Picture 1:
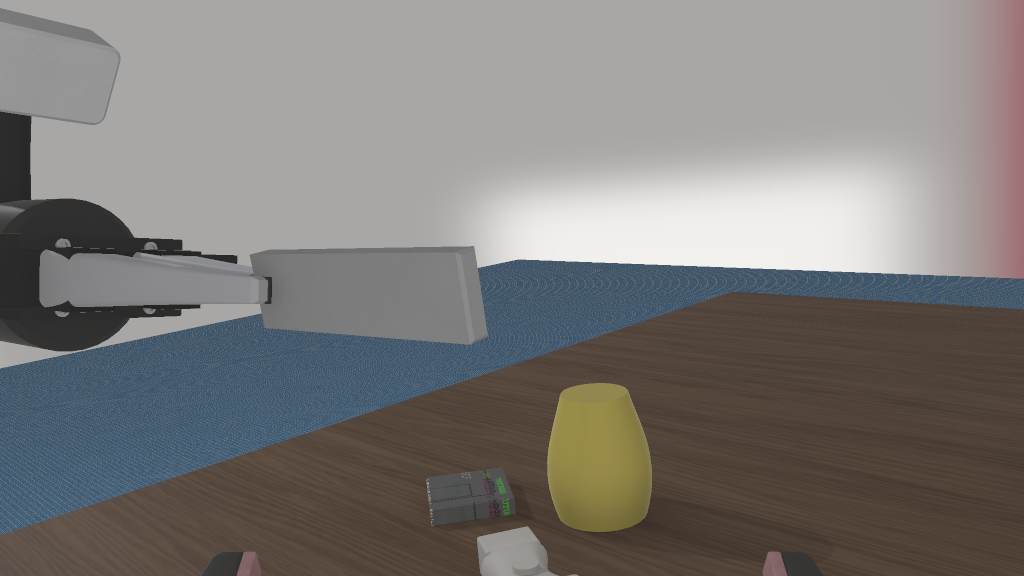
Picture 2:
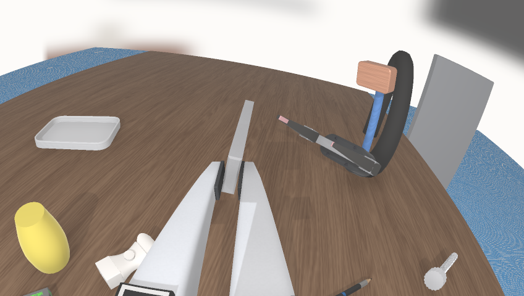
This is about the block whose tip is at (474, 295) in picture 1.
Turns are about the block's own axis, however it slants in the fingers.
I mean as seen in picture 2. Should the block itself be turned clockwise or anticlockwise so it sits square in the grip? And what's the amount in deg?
14° anticlockwise

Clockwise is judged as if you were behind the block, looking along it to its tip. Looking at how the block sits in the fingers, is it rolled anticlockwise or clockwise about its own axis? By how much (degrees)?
14° clockwise
